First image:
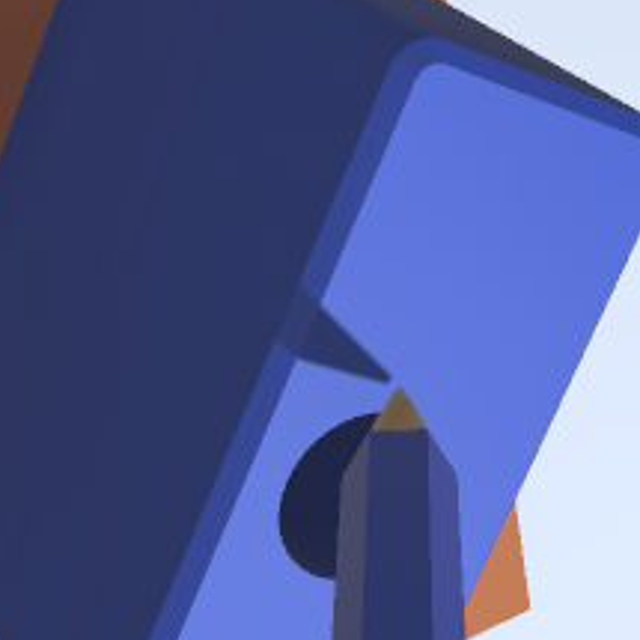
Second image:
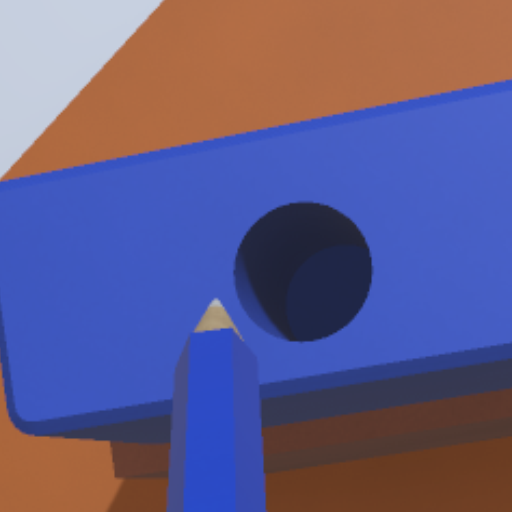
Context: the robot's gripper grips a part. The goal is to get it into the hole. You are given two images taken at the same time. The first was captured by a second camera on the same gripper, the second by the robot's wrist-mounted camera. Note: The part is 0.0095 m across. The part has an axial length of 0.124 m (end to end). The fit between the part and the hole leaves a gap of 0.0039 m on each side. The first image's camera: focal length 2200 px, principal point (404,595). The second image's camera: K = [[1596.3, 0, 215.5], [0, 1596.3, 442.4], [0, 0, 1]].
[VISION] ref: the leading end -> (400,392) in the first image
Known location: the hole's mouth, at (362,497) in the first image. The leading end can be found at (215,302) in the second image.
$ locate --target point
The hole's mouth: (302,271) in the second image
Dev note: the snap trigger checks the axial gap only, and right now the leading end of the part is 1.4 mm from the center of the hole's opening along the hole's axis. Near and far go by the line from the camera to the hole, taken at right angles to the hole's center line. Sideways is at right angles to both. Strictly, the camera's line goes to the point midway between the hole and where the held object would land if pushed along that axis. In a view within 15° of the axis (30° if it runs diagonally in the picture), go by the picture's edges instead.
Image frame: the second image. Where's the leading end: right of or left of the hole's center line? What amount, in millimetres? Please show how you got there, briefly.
Leading end at (215,302), hole at (302,271)
Gap along the axis ≈ 1.4 mm
Pushed straight in, it lands at (218,303)
Its miss has a component of 84.1 px left
Scale that way ≈ 7.87 px/mm
Offset = 84.1 / 7.87 = 10.7 mm
Final answer: Left, 10.7 mm

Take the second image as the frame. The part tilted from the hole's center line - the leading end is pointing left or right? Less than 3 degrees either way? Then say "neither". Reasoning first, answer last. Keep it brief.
Leading end at (215,302)
50 mm back along its center line: (215,493)
If it were straight, that would be at (102,246)
The difference has a component of 96.2 px right
At about 10.15 px/mm, that's 96.2 / 10.15 = 9.5 mm
Its rear end leans asin(9.5 / 50) = 11° that way, so its leading end points left
Final answer: Left

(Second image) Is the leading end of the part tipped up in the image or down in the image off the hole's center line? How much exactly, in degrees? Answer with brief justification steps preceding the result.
Leading end at (215,302)
50 mm back along its center line: (215,493)
If it were straight, that would be at (102,246)
The difference has a component of 244.1 px down in the image
At about 10.46 px/mm, that's 244.1 / 10.46 = 23.3 mm
Its rear end leans asin(23.3 / 50) = 28° that way, so its leading end points up in the image
Final answer: Up, 28 degrees

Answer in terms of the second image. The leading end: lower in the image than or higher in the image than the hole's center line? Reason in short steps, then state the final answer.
Leading end at (215,302), hole at (302,271)
Gap along the axis ≈ 1.4 mm
Pushed straight in, it lands at (218,303)
Its miss has a component of 29.4 px down in the image
Scale that way ≈ 7.99 px/mm
Offset = 29.4 / 7.99 = 3.7 mm
Final answer: Lower

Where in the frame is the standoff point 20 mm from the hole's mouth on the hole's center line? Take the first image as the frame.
(473,601)

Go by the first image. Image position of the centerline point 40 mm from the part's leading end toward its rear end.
(398,590)

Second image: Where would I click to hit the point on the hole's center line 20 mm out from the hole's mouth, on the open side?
(273,249)

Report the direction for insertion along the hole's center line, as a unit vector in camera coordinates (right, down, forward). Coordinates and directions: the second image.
[0.21, 0.02, 0.98]

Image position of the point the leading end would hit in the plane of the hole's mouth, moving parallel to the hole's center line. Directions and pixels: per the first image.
(392,386)
